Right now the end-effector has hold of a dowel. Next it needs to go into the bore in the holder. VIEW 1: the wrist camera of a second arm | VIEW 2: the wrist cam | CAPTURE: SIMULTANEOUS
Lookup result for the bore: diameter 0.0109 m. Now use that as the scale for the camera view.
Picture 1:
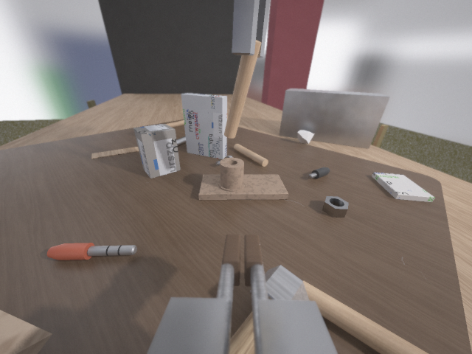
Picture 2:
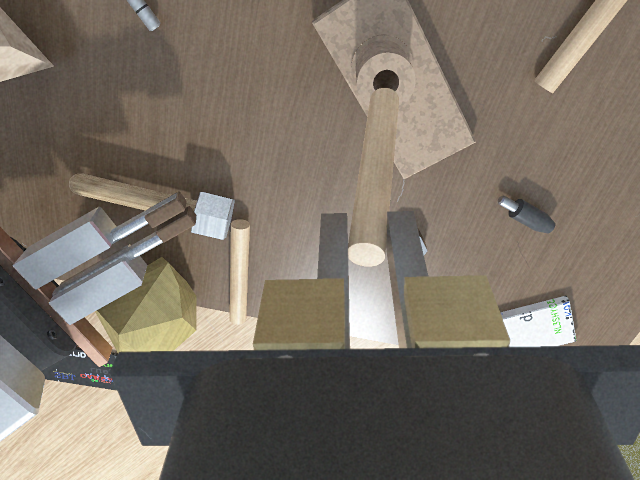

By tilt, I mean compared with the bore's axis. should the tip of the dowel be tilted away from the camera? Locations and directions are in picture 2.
yes

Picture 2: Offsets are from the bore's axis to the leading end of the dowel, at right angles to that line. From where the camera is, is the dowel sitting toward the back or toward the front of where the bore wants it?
front

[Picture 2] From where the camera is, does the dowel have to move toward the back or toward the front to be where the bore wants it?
back

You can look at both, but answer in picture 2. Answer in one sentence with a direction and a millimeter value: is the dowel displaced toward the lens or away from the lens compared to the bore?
It is displaced 2.4 mm toward the lens.

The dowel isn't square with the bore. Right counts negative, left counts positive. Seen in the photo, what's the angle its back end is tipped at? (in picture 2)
12°

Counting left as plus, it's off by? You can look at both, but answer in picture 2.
2.2 mm
